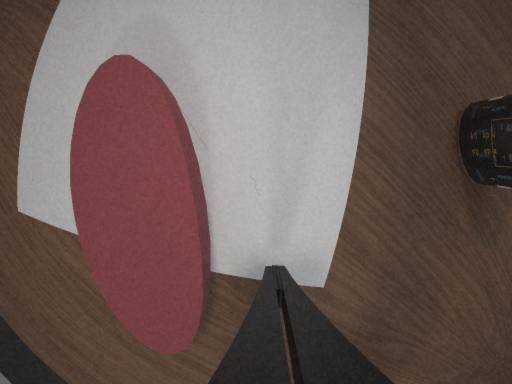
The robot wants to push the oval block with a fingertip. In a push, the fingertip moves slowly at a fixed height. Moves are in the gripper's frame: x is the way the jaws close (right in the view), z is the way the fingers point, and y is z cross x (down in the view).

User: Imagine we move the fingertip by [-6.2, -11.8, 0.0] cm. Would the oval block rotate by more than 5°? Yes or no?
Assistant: No
